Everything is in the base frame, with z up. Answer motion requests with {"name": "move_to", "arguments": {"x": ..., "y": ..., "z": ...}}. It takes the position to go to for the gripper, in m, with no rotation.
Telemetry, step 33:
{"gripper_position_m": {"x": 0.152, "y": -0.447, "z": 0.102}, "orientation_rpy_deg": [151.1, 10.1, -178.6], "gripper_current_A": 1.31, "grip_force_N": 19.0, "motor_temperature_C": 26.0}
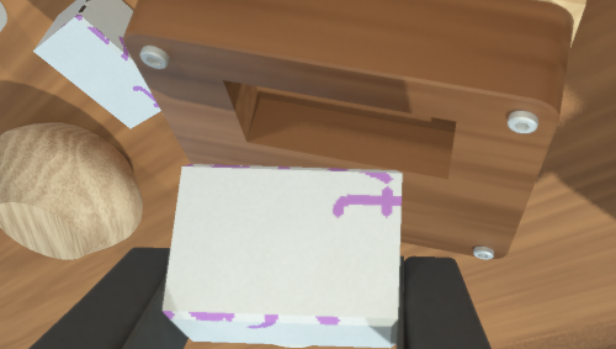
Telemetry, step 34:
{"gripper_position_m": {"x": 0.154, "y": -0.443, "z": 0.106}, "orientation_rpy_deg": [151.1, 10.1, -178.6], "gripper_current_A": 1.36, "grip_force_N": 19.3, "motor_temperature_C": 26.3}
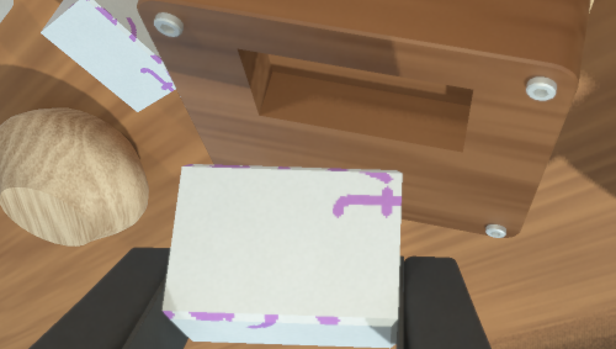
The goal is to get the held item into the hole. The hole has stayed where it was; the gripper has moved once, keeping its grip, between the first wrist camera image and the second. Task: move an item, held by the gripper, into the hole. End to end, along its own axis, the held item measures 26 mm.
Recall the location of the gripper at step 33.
{"x": 0.152, "y": -0.447, "z": 0.102}

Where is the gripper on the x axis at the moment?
0.154
